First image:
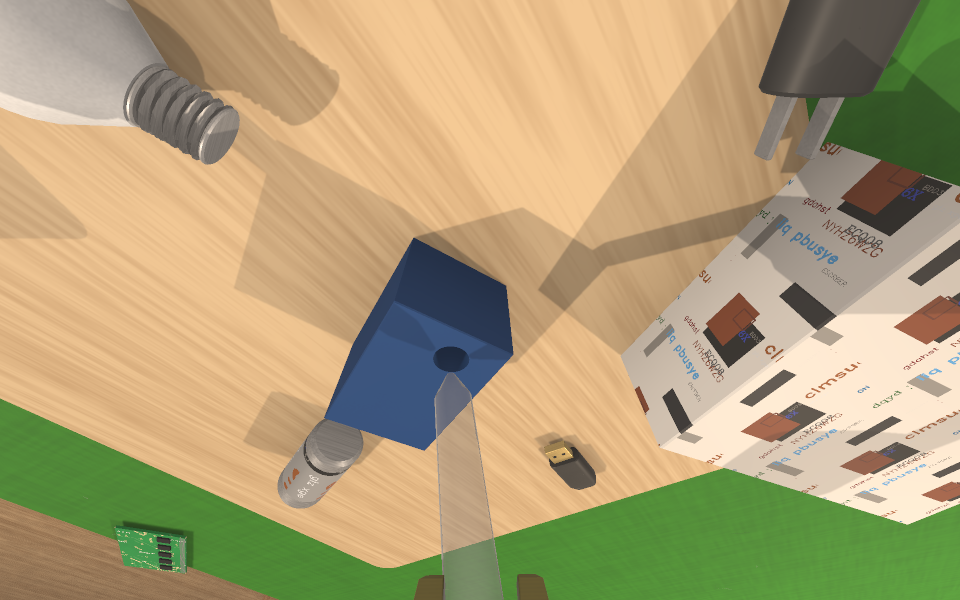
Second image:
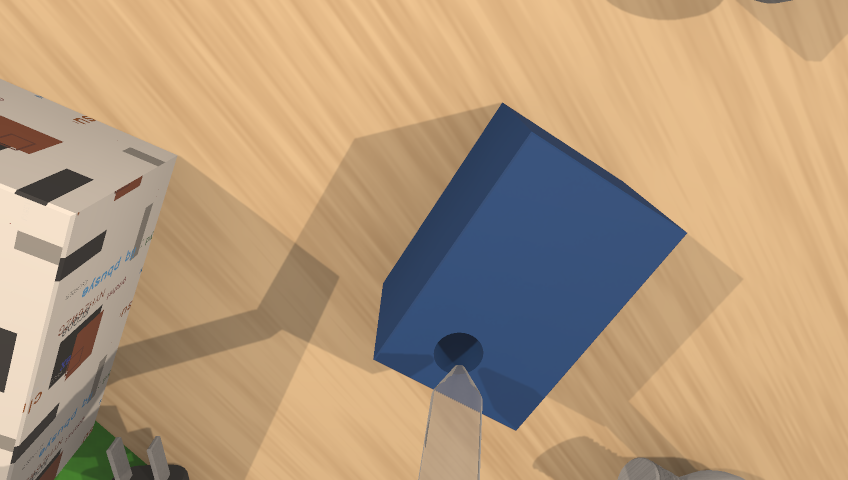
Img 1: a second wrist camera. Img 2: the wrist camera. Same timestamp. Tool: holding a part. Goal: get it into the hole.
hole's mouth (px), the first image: (451, 359)
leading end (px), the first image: (450, 375)
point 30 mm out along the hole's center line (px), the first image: (444, 445)
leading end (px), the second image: (459, 369)
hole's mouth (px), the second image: (458, 353)
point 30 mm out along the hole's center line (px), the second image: (470, 451)
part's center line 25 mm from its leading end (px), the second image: (450, 462)
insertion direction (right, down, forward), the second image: [-0.01, -0.38, 0.92]
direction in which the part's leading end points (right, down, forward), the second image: [0.12, -0.45, 0.89]
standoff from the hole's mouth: 6.4 mm
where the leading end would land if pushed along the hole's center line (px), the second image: (457, 352)
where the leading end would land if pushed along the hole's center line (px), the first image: (452, 360)
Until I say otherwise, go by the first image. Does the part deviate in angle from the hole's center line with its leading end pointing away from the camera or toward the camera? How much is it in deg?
away, 5°
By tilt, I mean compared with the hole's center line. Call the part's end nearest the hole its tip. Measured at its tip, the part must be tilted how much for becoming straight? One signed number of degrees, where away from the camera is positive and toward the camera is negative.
-5°
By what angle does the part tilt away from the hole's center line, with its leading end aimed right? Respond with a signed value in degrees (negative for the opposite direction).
-7
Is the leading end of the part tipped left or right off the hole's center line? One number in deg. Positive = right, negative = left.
-7
